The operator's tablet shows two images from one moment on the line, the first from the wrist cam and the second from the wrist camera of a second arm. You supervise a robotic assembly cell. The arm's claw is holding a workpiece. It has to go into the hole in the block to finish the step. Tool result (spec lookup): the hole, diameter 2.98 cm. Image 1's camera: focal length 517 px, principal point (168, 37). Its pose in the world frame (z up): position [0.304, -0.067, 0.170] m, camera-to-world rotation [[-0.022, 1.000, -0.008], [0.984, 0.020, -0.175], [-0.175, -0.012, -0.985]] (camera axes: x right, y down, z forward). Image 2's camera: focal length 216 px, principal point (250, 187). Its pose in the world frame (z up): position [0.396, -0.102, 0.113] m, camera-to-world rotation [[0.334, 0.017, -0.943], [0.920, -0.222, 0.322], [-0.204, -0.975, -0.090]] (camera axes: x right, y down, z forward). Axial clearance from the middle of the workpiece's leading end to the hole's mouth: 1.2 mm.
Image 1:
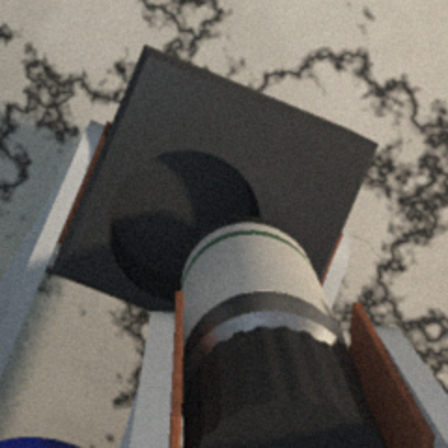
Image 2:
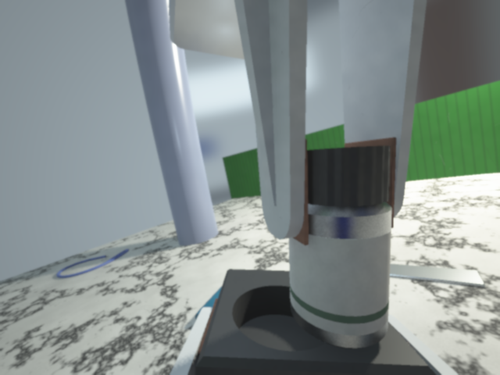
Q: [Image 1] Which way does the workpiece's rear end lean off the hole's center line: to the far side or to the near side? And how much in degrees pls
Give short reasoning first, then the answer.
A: Leading end at (245, 273)
30 mm back along its center line: (269, 390)
If it were straight, that would be at (288, 380)
The difference has a component of 3.9 px to the far side
At about 7.21 px/mm, that's 3.9 / 7.21 = 0.5 mm
Its rear end leans asin(0.5 / 30) = 1° that way, so its leading end points to the near side
=> far side, 1°
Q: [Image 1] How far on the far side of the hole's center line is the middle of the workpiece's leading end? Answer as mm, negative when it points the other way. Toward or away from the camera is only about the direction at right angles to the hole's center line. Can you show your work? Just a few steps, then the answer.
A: Image 1: leading end at (245, 273), hole at (185, 226)
Image 2: leading end at (335, 316), hole at (282, 310)
Let g be the gap along the axis, d the offset away from image 1's camera, and s the offset to the right in image 1
s ≈ 8.3 mm
In image 1 it looks 10.6 mm out along the axis: 0.38 g + 0.92 d - 0.1 s = 10.6
In image 2 it looks 0.0 mm out along the axis: 0.85 g - 0.36 d + 0.39 s = 0.0
Solving: g = 1.2 mm, d = 11.9 mm
=> 11.9
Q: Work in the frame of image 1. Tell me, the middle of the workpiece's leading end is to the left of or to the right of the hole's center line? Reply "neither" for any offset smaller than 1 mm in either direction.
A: right
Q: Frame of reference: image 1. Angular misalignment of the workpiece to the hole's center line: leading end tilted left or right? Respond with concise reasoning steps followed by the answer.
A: Leading end at (245, 273)
30 mm back along its center line: (269, 390)
If it were straight, that would be at (288, 380)
The difference has a component of 21.9 px left
At about 7.42 px/mm, that's 21.9 / 7.42 = 3.0 mm
Its rear end leans asin(3.0 / 30) = 6° that way, so its leading end points right
=> right
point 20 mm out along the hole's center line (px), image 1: (195, 277)
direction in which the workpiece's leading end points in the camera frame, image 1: [0.04, -0.07, 1.00]
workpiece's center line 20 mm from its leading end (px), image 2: (335, 247)
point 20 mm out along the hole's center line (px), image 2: (284, 243)
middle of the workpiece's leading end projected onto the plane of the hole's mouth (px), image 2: (335, 320)
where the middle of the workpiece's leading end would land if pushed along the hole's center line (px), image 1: (244, 270)
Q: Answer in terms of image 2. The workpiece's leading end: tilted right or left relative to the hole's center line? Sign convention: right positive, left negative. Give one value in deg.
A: 2
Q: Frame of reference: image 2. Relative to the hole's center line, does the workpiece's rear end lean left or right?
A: left
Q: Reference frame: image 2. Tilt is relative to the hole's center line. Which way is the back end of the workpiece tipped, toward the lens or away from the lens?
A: Toward the lens
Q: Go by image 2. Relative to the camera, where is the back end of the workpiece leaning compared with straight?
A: Toward the camera
